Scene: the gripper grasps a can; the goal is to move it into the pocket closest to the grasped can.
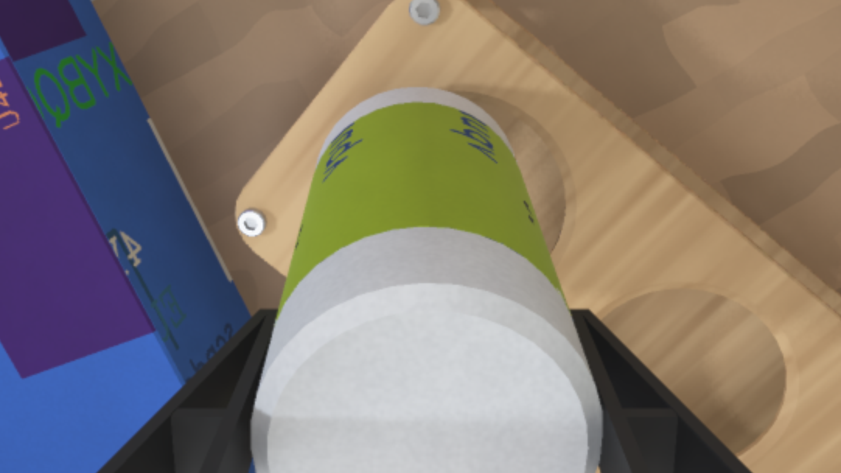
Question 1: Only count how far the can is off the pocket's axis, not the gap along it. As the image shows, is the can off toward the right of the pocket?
No

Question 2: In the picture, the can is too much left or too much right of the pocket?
Too much left

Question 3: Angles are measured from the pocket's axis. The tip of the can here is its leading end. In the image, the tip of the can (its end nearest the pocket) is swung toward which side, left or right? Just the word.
left

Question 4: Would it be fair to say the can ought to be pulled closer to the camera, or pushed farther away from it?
pushed

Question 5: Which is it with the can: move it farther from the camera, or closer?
Move it farther from the camera, 2.8 mm.

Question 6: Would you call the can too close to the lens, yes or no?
Yes
